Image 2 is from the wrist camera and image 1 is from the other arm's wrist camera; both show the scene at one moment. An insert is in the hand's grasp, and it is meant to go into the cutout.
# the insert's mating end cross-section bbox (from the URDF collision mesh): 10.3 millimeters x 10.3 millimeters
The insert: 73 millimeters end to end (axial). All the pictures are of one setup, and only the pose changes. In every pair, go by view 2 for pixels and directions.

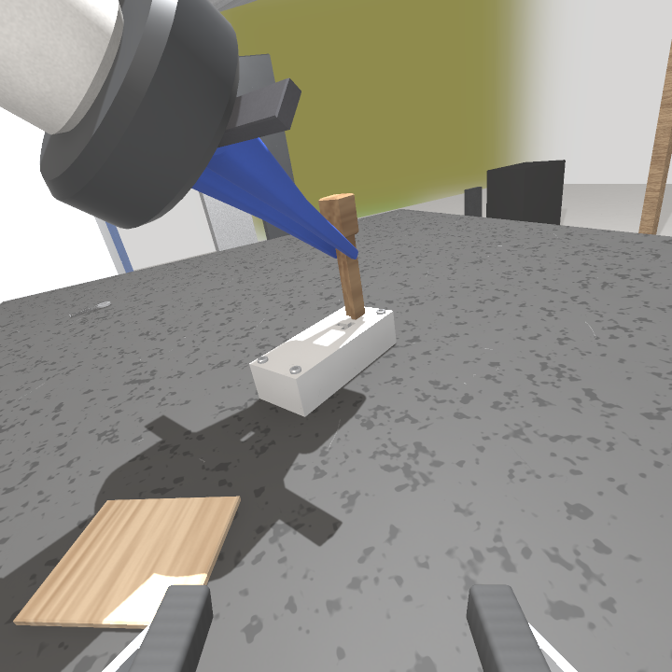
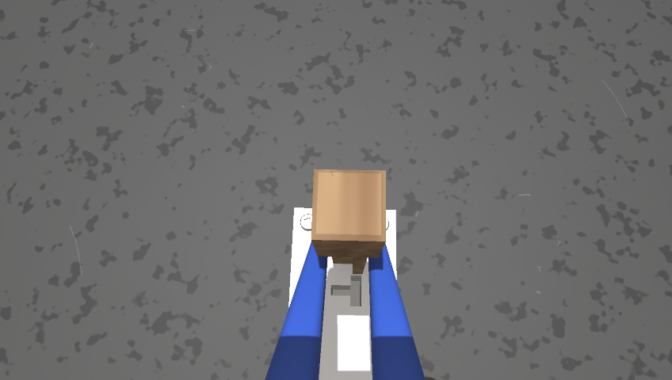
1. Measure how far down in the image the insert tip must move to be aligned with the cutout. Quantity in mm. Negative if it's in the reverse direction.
11

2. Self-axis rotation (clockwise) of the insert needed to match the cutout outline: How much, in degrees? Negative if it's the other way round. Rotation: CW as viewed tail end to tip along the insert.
0.0

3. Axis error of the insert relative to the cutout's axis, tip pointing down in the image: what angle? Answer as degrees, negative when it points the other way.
0.0
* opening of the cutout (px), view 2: (346, 290)
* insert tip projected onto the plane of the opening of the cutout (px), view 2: (347, 260)

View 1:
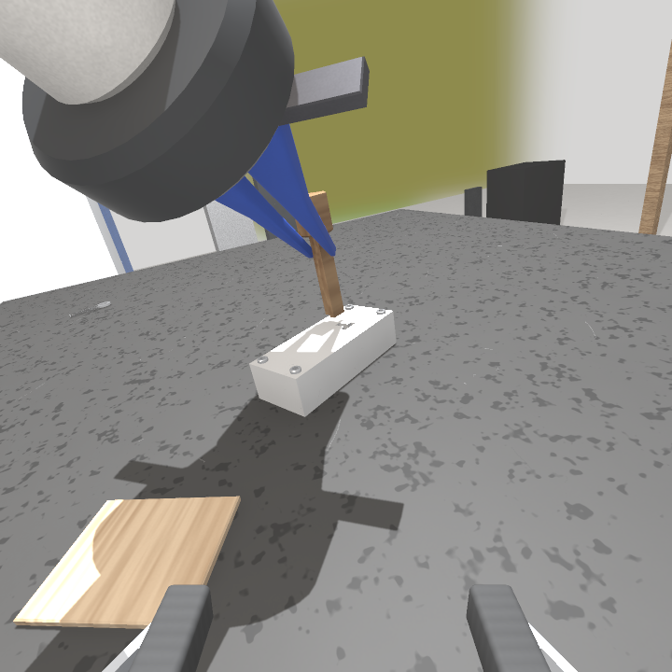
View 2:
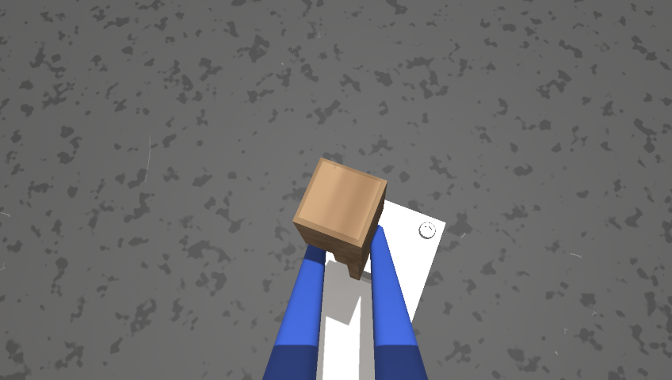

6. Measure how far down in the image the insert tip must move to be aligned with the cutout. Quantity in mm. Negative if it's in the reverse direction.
6

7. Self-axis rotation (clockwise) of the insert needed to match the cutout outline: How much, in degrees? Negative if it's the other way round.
0.1

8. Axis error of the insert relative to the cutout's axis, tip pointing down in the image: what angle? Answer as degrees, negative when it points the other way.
0.8
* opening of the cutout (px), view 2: (373, 279)
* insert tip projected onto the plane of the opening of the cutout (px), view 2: (350, 263)

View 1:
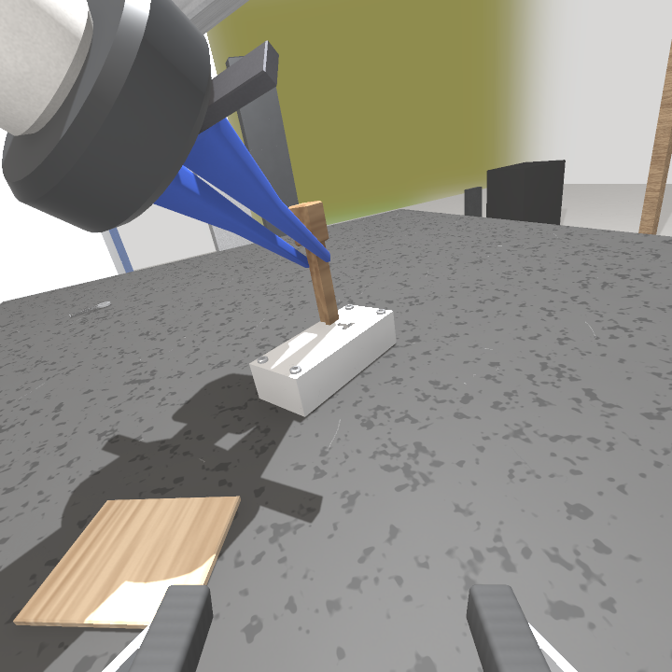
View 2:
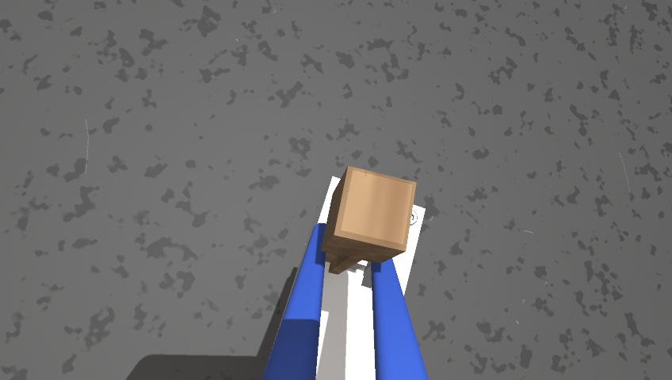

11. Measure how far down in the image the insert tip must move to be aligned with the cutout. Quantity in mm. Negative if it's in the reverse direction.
4

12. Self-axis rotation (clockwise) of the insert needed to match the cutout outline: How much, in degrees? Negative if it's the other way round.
5.3

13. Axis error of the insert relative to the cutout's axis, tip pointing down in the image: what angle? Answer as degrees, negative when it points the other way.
1.5
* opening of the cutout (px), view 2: (361, 269)
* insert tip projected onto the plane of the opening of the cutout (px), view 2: (326, 257)

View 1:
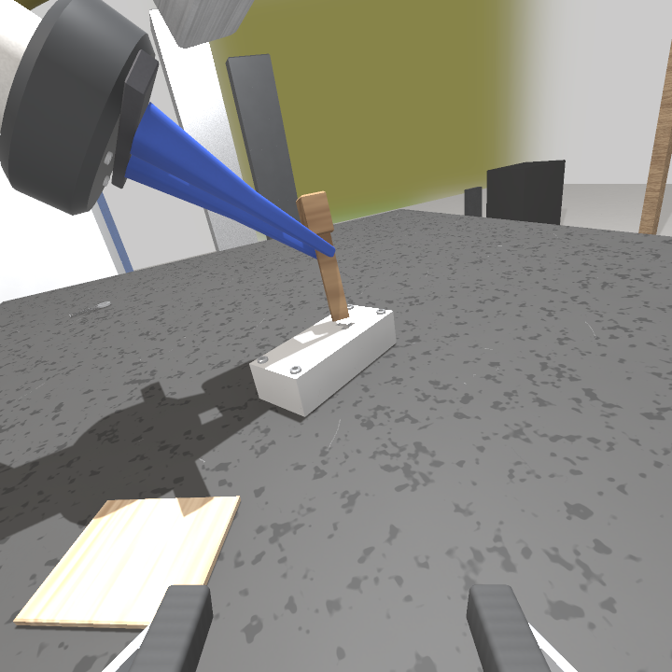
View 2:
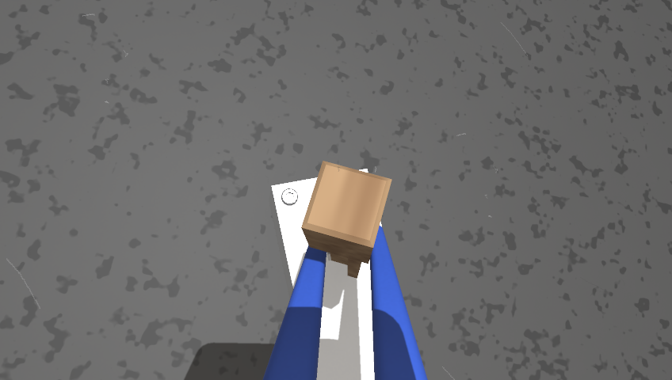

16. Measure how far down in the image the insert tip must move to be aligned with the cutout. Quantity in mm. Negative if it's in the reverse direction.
-3

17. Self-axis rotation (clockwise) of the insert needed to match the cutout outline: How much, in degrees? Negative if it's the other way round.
-30.1

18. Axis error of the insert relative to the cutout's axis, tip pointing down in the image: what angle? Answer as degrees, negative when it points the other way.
3.4
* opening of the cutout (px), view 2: (341, 252)
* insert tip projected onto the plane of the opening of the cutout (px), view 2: (343, 261)
